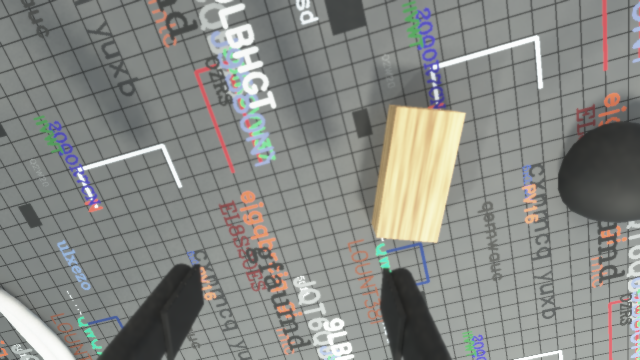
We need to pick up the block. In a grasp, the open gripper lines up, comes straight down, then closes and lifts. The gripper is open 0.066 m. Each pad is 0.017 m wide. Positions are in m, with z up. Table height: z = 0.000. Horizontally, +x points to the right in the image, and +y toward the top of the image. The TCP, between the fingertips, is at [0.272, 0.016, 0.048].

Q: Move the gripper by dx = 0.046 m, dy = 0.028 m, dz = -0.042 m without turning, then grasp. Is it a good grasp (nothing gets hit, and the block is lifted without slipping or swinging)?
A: Yes.

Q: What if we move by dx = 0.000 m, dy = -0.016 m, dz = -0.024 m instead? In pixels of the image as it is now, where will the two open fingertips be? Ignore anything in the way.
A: [225, 280] and [369, 283]

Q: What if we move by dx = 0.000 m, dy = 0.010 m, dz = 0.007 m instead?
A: [192, 270] and [386, 274]
